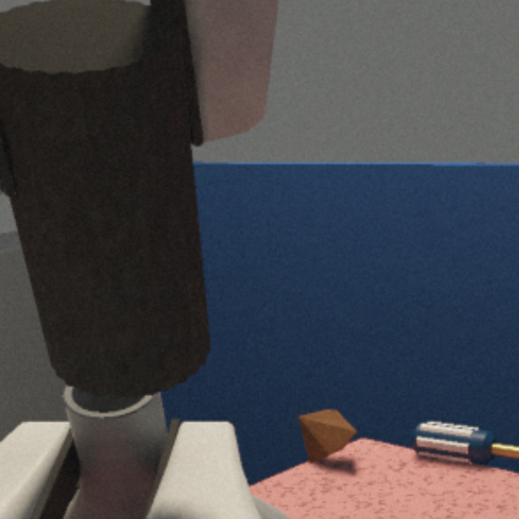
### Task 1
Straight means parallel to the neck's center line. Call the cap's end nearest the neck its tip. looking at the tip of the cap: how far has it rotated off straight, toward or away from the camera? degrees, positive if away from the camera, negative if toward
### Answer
+3°
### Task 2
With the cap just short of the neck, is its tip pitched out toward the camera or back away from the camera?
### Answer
Back away from the camera
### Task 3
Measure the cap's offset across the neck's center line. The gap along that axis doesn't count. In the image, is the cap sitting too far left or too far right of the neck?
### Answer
Right
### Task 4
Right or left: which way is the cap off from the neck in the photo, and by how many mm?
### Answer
Right, 3 mm
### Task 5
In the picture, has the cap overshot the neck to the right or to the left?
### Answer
It has overshot to the right.
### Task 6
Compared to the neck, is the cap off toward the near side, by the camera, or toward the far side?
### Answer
Toward the near side, 7 mm.
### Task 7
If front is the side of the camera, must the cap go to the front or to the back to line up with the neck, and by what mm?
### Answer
To the back, 7 mm.
